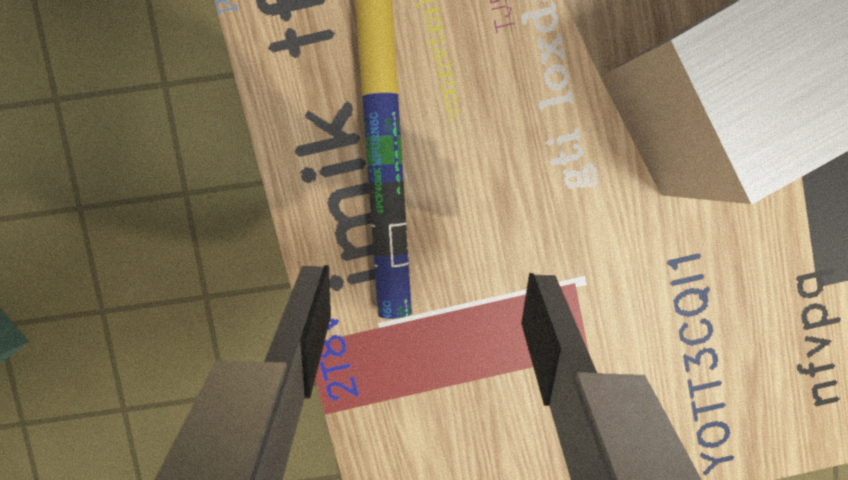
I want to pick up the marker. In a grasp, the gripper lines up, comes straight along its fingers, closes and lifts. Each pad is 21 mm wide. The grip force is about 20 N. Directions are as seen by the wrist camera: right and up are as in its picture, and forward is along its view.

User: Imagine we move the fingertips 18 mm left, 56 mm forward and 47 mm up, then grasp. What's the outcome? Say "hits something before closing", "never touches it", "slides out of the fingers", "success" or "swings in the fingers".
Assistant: success

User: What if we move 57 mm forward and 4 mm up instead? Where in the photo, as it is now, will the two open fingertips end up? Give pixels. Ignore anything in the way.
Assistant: (352, 271) and (501, 276)

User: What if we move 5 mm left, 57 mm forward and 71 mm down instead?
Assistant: (340, 438) and (489, 442)

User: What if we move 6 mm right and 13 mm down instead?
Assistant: (348, 328) and (543, 335)

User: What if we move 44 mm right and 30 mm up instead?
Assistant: (458, 205) and (651, 212)
